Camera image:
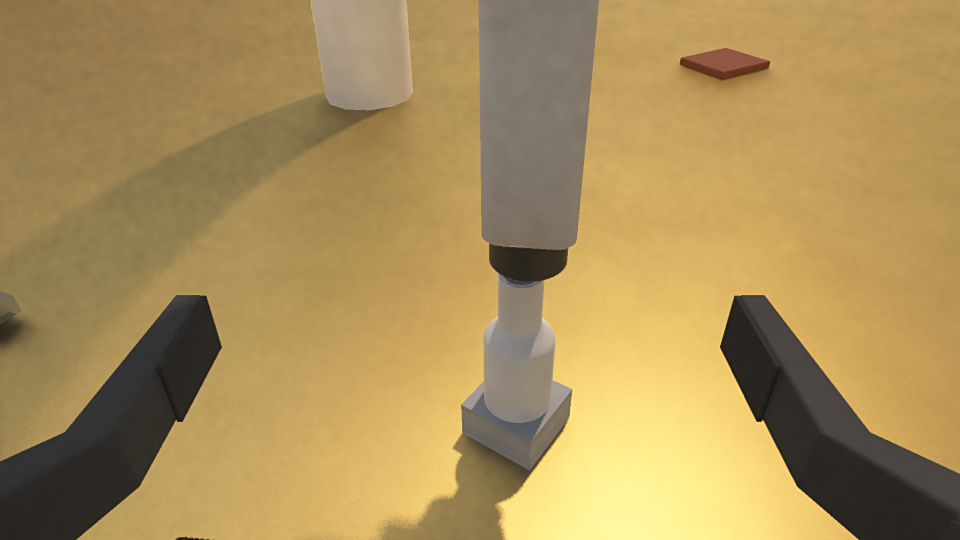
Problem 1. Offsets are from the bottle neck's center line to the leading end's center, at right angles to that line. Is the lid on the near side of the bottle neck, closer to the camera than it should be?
Yes
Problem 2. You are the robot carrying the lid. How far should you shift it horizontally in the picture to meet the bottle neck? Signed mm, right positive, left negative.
-1.3 mm
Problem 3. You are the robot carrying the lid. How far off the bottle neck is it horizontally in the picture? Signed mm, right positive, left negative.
+1.3 mm
